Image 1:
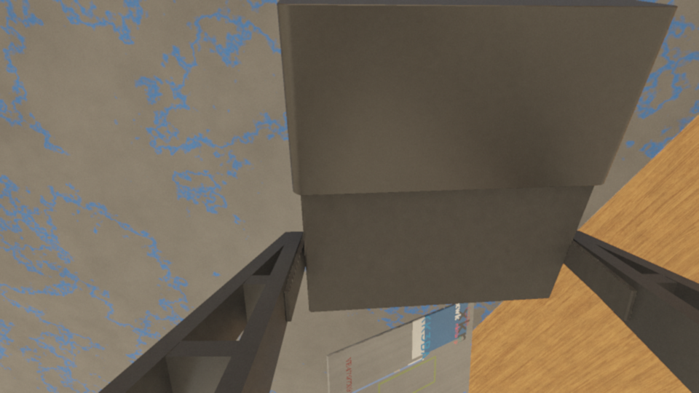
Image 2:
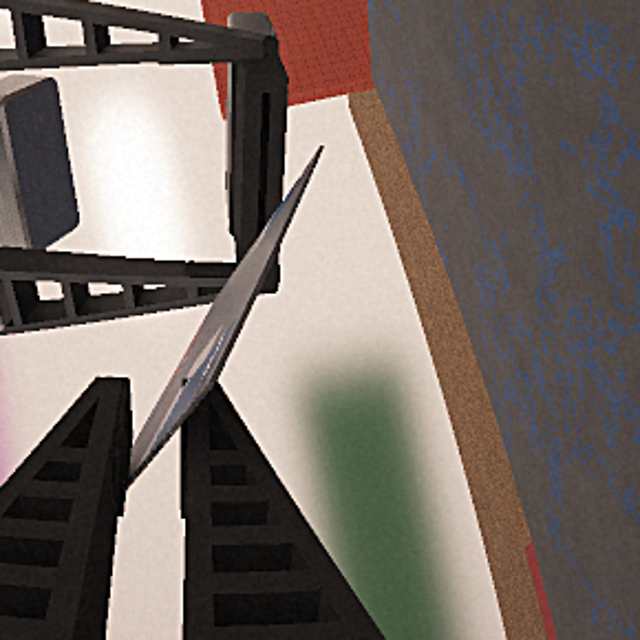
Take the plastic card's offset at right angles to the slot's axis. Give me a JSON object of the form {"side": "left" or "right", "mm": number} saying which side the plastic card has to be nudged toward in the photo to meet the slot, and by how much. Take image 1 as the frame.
{"side": "right", "mm": 3.7}
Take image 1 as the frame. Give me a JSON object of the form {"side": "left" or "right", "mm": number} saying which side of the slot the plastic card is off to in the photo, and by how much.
{"side": "left", "mm": 3.7}
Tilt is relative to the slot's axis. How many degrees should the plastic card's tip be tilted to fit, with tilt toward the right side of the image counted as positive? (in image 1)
6°
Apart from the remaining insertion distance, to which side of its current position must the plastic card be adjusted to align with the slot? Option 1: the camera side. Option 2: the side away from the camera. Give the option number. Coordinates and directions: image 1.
2
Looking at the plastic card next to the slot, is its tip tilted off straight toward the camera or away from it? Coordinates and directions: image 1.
Its tip is tilted off away from the camera.
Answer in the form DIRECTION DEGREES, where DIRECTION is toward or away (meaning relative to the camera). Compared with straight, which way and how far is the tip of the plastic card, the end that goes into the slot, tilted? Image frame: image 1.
away 17
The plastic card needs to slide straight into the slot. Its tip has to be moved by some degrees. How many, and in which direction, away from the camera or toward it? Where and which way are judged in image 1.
17 degrees, toward the camera.
